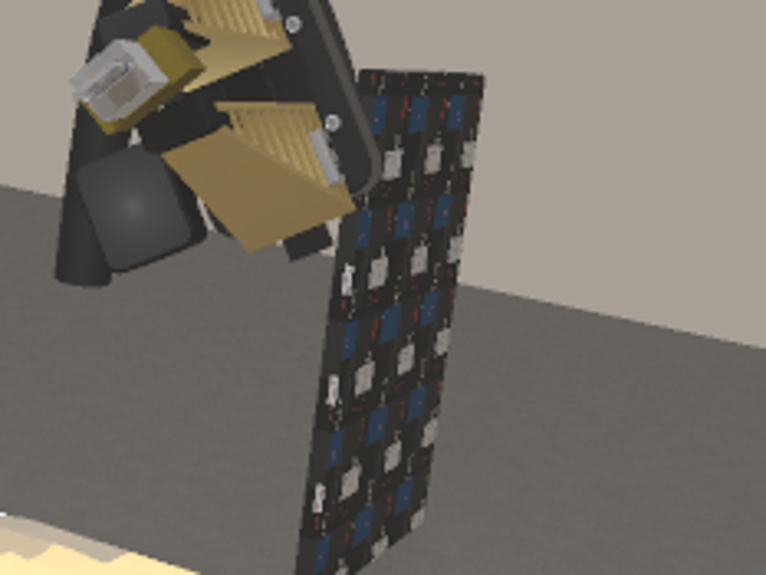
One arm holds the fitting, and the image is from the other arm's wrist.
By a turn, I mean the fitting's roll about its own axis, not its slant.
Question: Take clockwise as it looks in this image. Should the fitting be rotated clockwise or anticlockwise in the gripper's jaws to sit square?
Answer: Clockwise
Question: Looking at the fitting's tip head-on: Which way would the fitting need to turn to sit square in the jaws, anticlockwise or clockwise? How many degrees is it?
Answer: Clockwise, 16.9°
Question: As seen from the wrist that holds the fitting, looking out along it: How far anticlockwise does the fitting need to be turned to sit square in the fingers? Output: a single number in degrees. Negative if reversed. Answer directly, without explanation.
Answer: 16.9
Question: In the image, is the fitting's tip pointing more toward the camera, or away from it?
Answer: Toward
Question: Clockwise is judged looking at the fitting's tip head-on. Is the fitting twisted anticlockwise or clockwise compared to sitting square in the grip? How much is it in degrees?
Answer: Anticlockwise, 16.9°
